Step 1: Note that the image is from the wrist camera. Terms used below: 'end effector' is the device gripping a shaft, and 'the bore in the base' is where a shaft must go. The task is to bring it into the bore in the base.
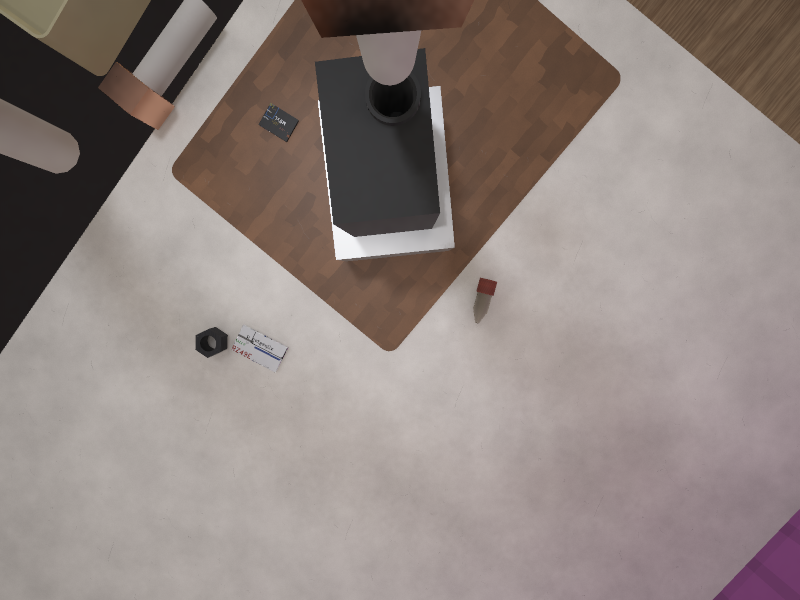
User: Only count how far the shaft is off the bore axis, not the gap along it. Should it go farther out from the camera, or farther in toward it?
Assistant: Farther out from the camera, 2.7 mm.

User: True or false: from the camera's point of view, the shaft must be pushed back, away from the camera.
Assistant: True

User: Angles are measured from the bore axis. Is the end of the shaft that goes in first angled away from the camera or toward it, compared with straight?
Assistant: away
